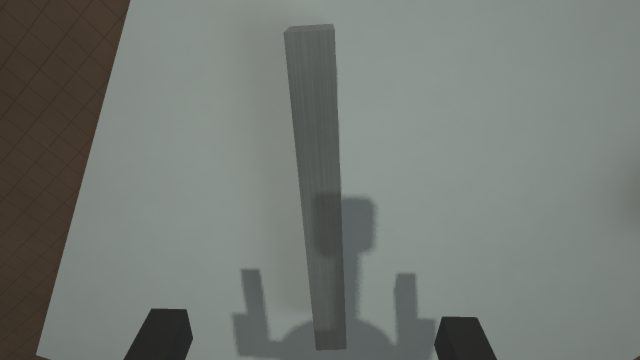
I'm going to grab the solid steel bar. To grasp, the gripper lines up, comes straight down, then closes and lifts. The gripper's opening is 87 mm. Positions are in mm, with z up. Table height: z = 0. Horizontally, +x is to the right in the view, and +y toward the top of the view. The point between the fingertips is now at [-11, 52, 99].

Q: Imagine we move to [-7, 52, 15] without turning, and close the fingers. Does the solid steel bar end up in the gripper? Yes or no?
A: Yes

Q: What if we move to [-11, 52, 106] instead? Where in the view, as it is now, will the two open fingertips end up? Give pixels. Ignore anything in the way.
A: [183, 341] and [443, 349]
